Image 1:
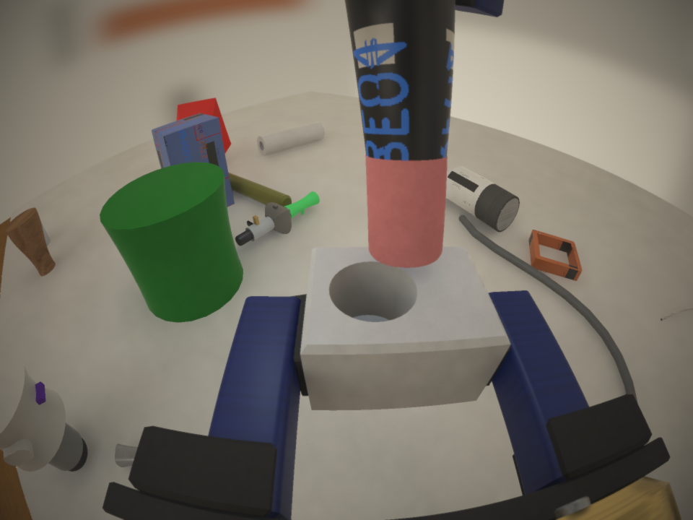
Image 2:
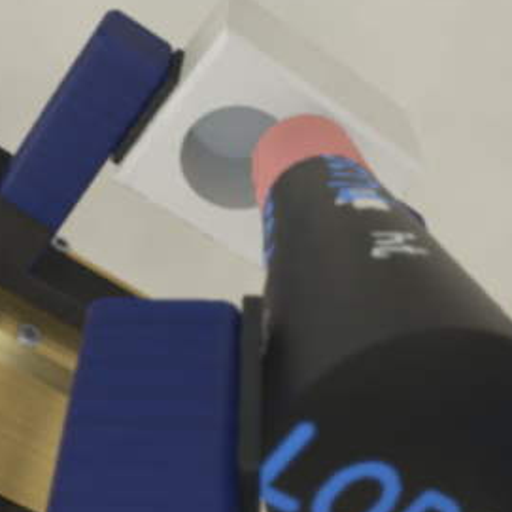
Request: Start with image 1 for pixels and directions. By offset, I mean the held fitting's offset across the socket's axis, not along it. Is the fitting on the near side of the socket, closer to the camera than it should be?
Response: No
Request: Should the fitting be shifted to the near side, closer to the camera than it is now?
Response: Yes
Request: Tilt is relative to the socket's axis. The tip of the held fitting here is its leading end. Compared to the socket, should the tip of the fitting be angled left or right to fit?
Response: Left.
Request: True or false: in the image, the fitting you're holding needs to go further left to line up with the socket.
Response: True
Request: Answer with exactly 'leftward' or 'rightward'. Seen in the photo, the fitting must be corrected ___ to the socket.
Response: leftward
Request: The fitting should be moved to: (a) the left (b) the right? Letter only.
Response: a
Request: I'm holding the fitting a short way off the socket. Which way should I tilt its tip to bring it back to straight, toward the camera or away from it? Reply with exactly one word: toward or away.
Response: away
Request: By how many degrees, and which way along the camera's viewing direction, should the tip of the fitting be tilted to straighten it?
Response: 10° away from the camera
